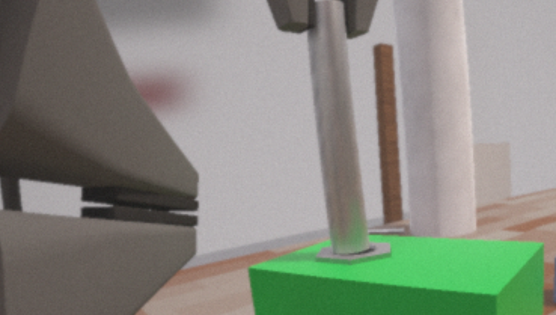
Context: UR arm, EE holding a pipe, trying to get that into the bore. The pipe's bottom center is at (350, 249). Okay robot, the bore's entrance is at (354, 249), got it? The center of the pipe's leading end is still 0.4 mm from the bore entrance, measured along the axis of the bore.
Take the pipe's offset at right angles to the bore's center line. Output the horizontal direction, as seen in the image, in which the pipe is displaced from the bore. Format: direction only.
left
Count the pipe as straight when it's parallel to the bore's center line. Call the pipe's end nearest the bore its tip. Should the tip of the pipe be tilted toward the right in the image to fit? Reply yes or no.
no
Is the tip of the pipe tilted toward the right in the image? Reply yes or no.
yes
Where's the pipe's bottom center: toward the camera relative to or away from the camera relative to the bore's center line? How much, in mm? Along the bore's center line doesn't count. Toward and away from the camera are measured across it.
Can't tell exactly from this view: probably between 9.0 mm toward and 1.0 mm away. I'd look again from closer, or from another side.
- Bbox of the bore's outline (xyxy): [333, 245, 375, 254]
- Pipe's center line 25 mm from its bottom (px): (340, 170)
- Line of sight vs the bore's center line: 78°
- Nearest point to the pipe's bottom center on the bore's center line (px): (354, 248)
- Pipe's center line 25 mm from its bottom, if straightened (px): (344, 170)
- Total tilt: 3°
